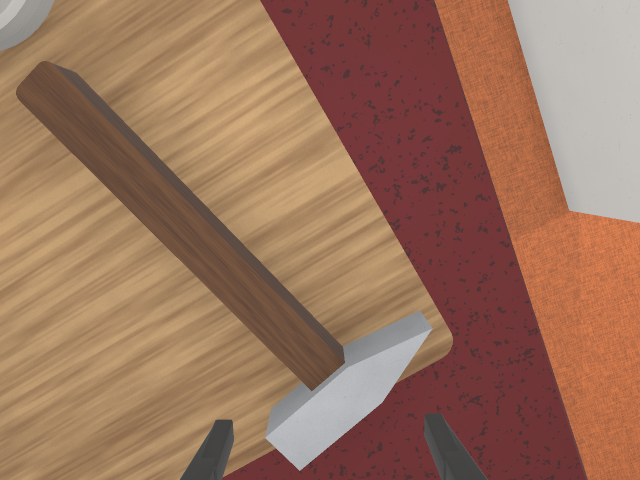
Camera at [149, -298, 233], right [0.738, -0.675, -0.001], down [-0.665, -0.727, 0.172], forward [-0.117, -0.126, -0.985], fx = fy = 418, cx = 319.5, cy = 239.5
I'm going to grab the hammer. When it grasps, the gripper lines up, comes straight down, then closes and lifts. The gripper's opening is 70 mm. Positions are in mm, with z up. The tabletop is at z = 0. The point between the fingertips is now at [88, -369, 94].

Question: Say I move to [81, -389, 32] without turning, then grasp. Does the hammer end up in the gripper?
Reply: No.
